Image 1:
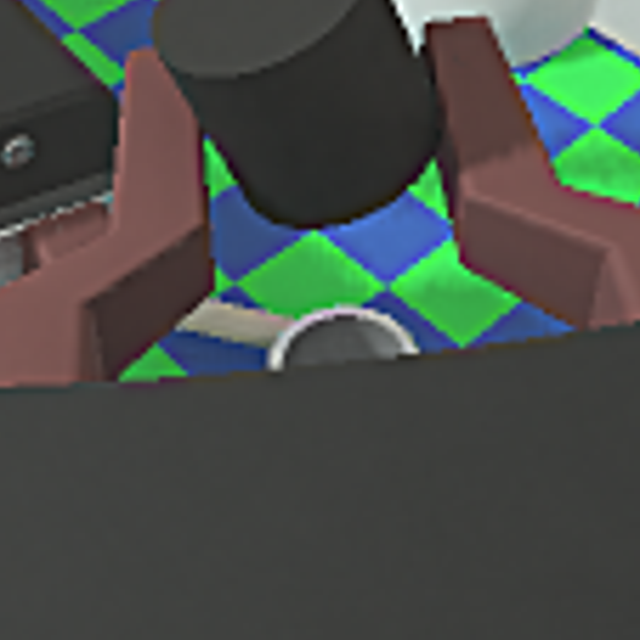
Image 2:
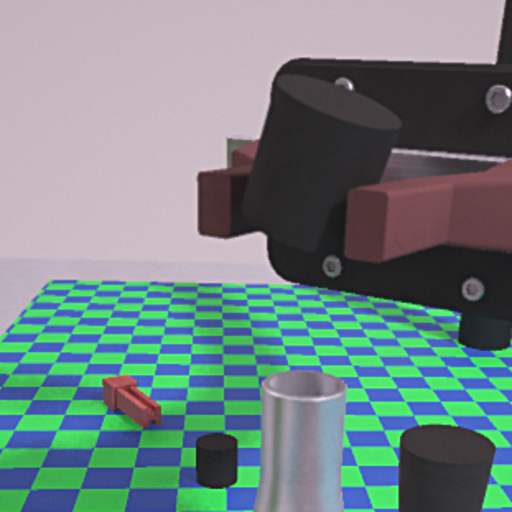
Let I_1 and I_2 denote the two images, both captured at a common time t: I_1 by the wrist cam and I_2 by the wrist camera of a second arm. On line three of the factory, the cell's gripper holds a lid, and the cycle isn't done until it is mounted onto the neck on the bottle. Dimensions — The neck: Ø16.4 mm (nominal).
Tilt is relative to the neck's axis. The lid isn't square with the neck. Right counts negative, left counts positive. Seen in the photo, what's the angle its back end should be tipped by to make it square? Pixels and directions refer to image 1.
-20°
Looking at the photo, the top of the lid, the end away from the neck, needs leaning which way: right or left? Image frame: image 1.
right
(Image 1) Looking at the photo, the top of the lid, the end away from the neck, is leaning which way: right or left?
left
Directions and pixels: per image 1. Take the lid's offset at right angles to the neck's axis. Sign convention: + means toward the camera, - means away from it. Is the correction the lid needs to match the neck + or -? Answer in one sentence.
The correction is +.
